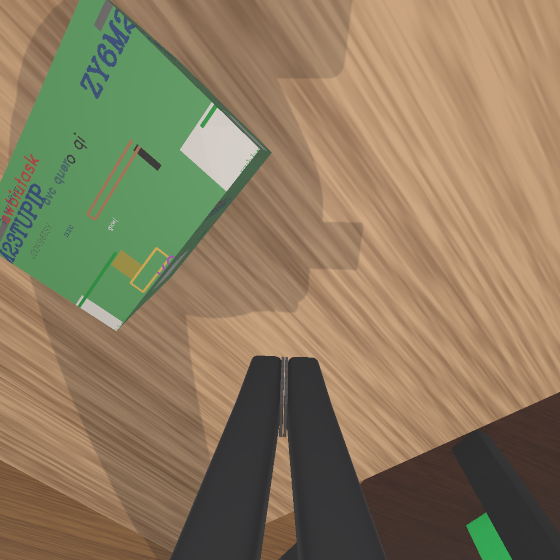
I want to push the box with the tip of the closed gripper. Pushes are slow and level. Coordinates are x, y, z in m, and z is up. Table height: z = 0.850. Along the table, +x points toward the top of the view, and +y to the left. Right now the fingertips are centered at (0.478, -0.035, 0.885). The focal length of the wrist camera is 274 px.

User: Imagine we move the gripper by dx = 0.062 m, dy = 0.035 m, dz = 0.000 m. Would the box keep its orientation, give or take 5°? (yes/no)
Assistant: no
